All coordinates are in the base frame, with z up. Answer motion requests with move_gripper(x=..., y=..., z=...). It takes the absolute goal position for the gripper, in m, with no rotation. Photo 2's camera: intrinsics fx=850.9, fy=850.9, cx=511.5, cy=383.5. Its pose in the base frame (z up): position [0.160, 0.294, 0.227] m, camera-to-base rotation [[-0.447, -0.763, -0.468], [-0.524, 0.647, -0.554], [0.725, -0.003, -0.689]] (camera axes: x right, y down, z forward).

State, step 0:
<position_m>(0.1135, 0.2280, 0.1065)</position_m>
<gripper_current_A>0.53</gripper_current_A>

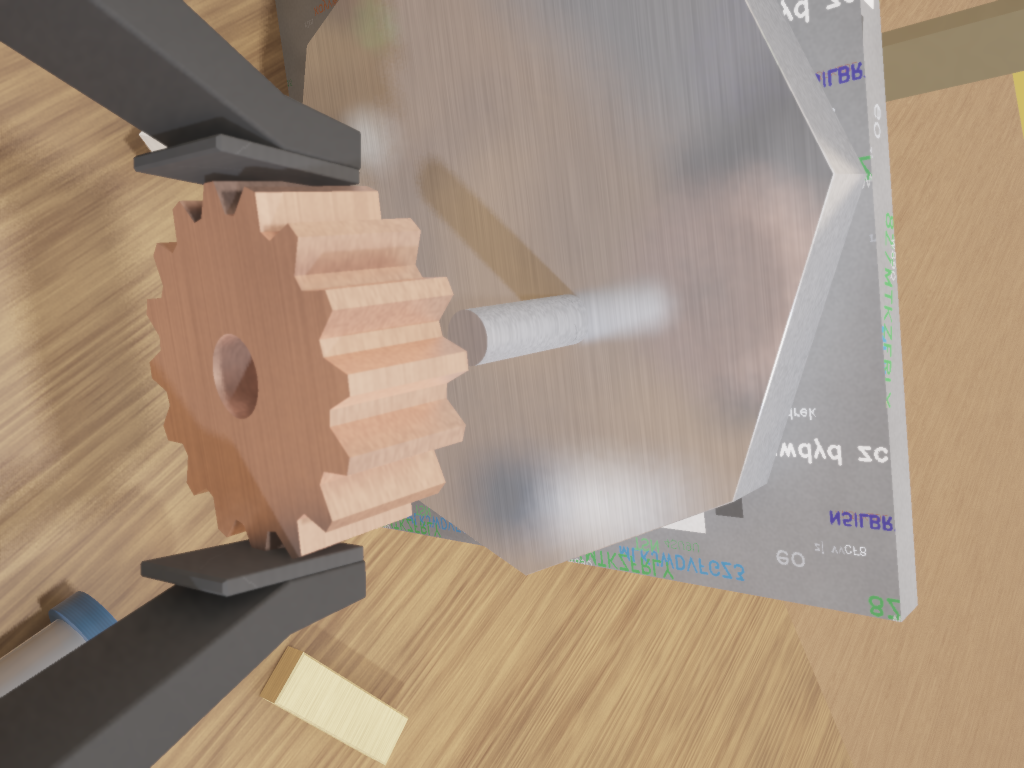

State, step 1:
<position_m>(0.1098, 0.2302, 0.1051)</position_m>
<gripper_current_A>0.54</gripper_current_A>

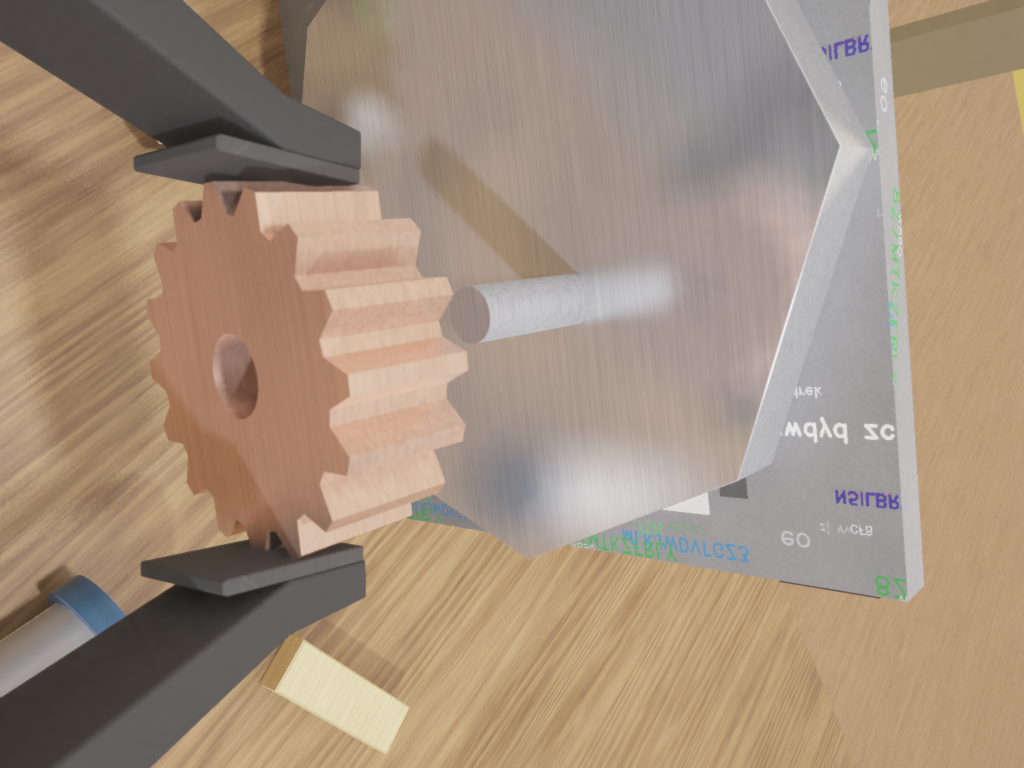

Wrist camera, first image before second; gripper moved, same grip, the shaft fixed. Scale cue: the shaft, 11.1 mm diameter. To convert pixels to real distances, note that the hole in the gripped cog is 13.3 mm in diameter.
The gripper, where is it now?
(0.1098, 0.2302, 0.1051)
